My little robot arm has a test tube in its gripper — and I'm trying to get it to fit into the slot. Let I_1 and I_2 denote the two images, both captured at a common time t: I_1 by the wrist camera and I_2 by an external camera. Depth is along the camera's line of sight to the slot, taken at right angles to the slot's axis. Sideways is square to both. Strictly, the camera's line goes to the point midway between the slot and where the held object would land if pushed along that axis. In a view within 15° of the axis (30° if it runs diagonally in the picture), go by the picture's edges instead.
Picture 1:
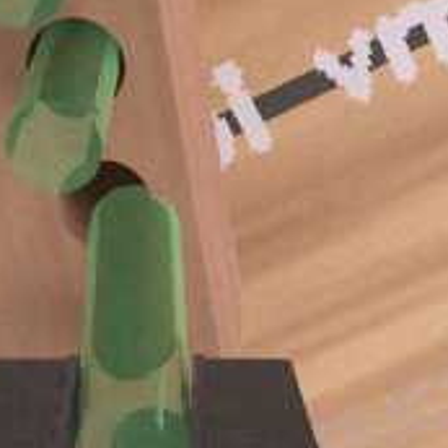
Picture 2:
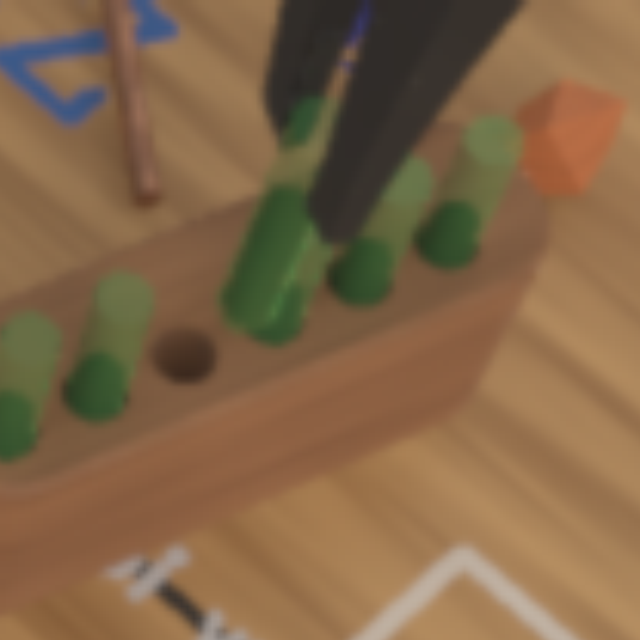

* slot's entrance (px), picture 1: x=104, y=204
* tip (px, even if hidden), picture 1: x=134, y=223
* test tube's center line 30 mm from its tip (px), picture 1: x=134, y=377
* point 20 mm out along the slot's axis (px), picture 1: x=89, y=288
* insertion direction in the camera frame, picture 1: [0.00, -0.51, 0.86]
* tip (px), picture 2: x=244, y=309
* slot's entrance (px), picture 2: x=183, y=355
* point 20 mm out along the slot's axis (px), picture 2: x=214, y=269
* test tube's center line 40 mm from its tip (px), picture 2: x=322, y=129
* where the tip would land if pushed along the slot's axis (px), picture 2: x=220, y=371
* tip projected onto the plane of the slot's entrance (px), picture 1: x=142, y=165

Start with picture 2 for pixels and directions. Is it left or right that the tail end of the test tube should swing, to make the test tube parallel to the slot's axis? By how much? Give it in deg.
left, 2 degrees

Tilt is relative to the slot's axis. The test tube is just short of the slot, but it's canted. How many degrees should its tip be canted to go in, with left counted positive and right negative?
-2°

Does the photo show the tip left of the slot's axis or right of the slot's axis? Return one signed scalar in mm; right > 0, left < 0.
6

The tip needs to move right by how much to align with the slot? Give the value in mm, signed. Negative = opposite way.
-6

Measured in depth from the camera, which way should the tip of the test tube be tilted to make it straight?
Toward the camera

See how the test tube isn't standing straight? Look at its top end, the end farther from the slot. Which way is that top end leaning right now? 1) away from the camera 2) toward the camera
2

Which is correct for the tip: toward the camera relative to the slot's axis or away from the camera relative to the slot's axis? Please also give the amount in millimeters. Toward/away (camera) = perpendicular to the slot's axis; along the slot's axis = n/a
toward, 1 mm
